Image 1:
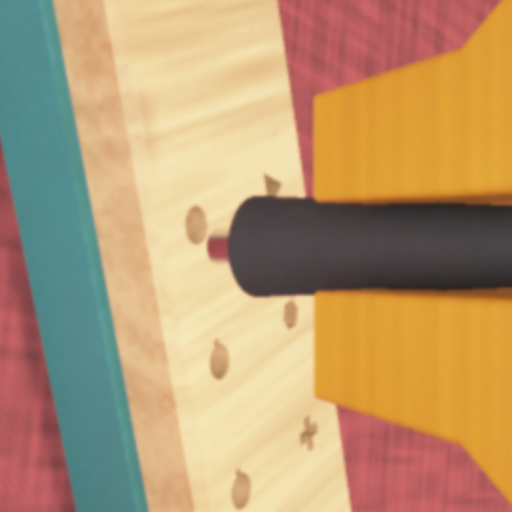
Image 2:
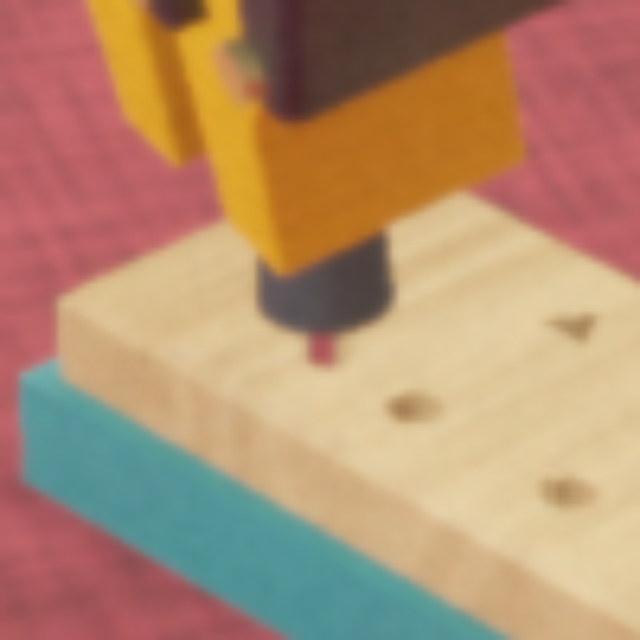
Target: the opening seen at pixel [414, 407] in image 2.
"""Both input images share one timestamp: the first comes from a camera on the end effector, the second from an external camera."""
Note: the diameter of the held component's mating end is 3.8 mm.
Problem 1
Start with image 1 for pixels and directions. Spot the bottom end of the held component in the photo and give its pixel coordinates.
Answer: (217, 246)
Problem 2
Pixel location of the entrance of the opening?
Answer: (196, 225)
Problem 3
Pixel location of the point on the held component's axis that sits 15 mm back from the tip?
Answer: (350, 246)
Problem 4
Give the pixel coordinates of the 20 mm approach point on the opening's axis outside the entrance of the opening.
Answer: (363, 222)
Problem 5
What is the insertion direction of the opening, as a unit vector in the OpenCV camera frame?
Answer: [-0.76, 0.00, 0.64]
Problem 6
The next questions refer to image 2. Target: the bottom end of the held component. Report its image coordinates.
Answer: (330, 355)
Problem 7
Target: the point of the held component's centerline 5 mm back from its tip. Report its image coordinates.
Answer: (326, 297)
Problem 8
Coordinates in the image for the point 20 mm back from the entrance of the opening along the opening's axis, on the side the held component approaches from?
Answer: (415, 173)
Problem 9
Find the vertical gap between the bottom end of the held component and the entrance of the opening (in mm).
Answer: 8.1
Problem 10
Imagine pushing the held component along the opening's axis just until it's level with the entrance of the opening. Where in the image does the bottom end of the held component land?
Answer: (330, 450)
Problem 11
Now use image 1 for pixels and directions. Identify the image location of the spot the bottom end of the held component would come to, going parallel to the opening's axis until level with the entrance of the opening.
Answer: (153, 246)
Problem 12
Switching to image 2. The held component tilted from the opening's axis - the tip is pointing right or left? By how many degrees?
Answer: 3° right
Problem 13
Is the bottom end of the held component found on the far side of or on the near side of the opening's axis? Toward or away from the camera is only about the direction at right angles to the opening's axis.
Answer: Near side
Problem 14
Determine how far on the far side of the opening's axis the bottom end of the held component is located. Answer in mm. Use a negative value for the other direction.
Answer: -5.7
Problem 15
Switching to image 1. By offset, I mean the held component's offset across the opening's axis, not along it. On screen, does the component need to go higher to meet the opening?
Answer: Yes
